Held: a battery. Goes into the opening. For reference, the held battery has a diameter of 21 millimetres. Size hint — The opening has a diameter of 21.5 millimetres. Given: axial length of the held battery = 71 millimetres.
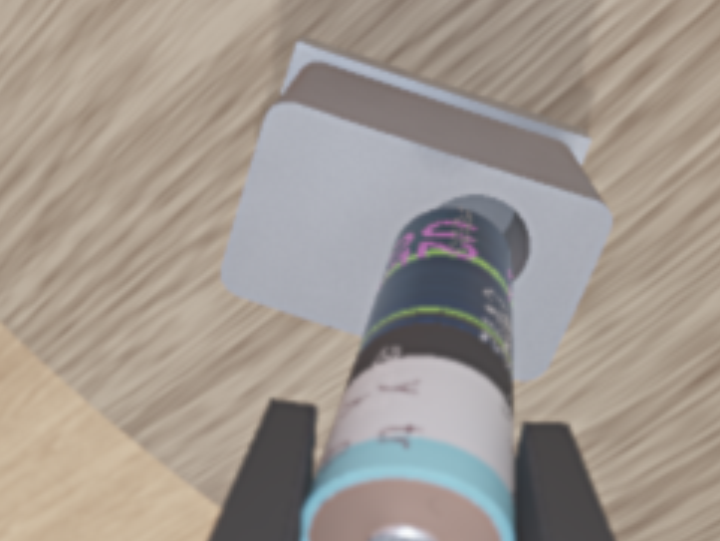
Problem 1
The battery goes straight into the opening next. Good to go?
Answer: No. Swing the battery's back end 6° to the right, pivoting on its tip. Move the battery 4.3 mm to the right and 2.4 mm further from the camera. Then guide it straight in.
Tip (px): [450, 262]
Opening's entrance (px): [473, 248]
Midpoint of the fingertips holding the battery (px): [411, 478]
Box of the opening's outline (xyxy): [415, 194, 530, 298]
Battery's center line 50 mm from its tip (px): [424, 433]
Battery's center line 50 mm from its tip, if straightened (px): [466, 435]
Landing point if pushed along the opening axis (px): [448, 239]
